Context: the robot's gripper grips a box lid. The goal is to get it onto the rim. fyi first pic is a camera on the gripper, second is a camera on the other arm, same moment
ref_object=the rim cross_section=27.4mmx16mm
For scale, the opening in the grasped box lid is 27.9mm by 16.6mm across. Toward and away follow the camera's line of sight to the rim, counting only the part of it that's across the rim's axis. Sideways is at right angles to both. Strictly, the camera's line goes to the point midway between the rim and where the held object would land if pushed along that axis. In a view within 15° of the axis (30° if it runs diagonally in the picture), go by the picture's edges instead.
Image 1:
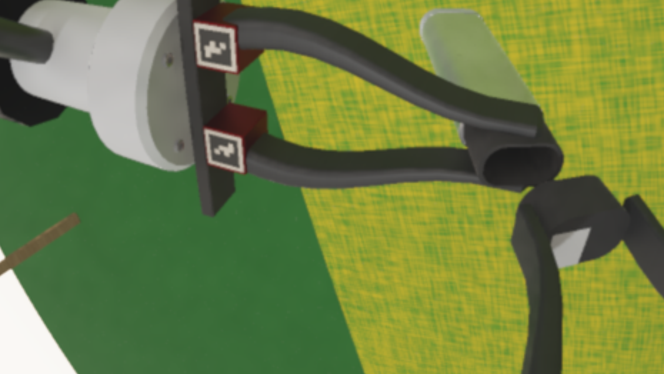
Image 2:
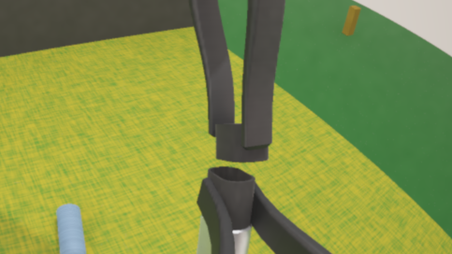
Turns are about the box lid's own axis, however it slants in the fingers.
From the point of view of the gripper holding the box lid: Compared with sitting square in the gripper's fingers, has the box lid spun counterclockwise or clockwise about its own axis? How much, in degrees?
0 degrees
